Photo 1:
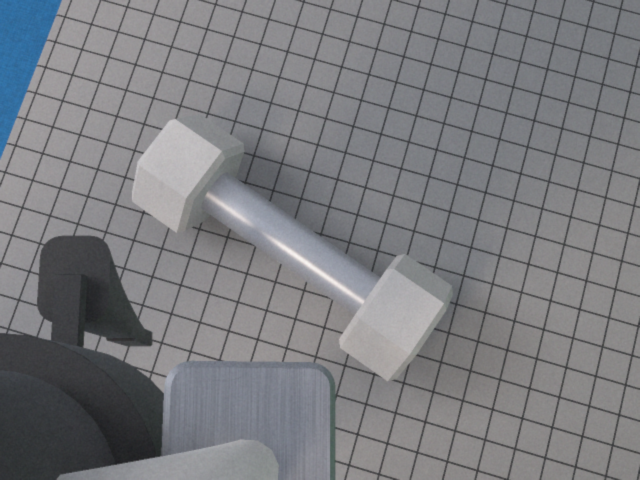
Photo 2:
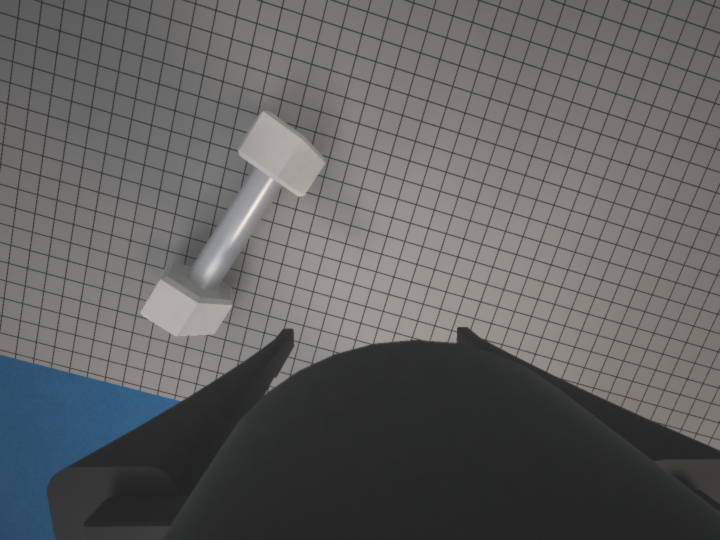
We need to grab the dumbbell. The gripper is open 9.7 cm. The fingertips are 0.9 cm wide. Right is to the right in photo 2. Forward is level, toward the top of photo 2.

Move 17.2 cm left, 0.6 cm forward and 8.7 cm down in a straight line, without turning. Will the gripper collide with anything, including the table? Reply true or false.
true
